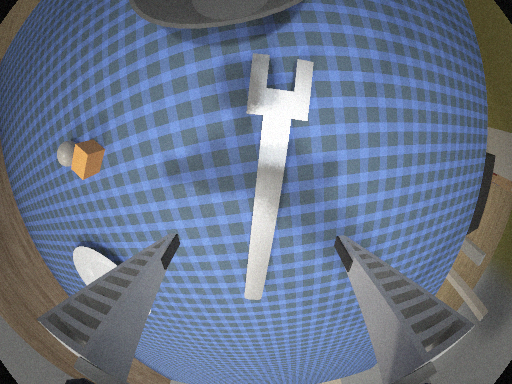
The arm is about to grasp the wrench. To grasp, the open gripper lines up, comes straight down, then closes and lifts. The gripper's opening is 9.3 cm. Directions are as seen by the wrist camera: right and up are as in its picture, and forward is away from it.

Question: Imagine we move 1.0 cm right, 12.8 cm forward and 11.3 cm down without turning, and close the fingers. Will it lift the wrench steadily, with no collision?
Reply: No

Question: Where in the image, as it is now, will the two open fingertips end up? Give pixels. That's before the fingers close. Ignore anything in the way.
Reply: (229, 294) and (297, 294)

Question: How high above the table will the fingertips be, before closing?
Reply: 0.5 cm
